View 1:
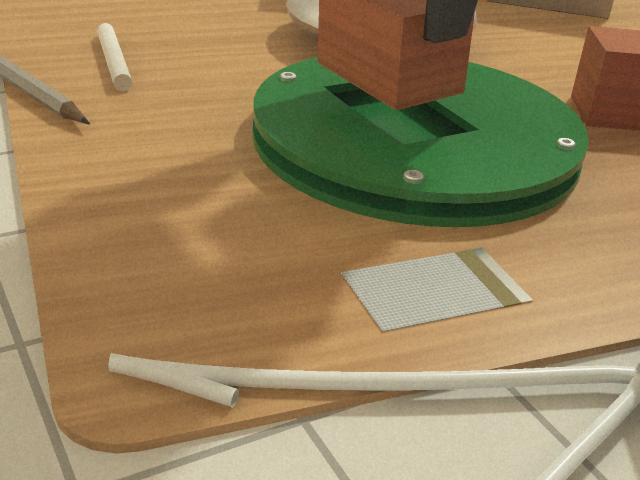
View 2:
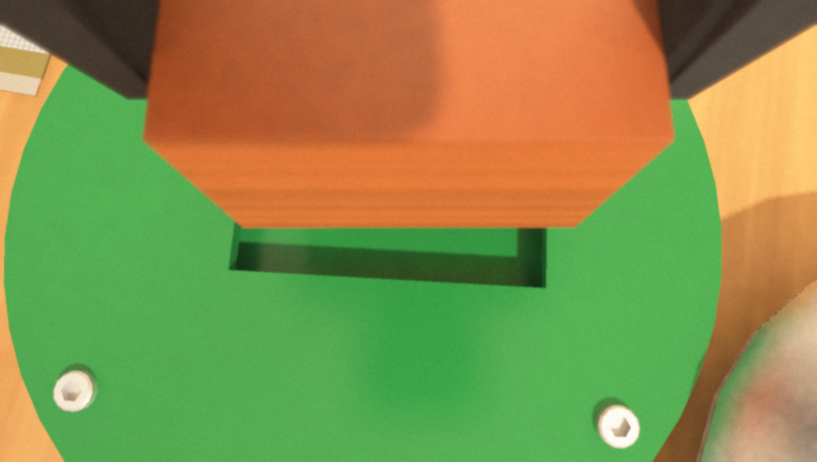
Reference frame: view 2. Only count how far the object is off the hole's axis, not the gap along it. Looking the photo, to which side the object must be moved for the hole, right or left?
Left

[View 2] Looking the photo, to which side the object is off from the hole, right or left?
Right

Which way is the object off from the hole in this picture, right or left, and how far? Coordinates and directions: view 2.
Right, 4 mm

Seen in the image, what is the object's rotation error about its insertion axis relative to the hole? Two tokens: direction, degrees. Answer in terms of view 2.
anticlockwise 3.5

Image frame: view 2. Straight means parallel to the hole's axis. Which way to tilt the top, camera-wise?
Toward the camera.

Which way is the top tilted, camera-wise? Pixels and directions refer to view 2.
Away from the camera.

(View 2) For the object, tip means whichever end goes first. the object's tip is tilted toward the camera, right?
yes

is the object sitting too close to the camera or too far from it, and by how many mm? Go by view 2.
too far from the camera, 4 mm
